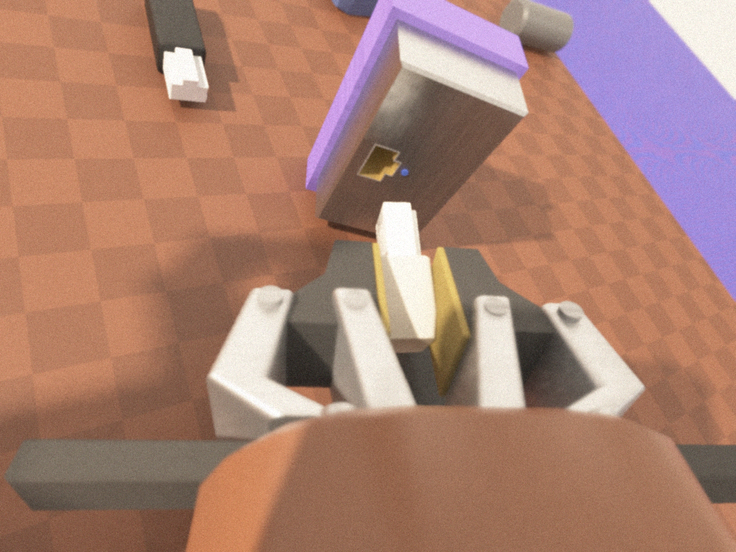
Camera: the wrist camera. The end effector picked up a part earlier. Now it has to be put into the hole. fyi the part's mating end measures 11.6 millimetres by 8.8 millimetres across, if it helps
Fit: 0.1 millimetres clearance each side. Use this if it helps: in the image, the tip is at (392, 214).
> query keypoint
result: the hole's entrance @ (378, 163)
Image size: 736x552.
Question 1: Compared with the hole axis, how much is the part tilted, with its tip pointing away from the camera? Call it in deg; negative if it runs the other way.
-8

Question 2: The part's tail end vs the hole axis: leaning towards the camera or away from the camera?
Away
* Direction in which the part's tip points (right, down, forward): [-0.06, -0.92, 0.39]

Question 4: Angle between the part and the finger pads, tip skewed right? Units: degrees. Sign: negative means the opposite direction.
-4

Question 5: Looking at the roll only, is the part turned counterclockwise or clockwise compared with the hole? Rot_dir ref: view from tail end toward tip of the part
Counterclockwise

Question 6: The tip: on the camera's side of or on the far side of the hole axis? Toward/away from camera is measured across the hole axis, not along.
Camera's side
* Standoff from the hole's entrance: 19.1 mm
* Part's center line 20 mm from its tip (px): (399, 287)

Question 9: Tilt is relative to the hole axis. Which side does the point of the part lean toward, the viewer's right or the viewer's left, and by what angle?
The viewer's left, 2°
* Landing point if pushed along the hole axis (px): (389, 160)
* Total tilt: 8°
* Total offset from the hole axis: 3.3 mm
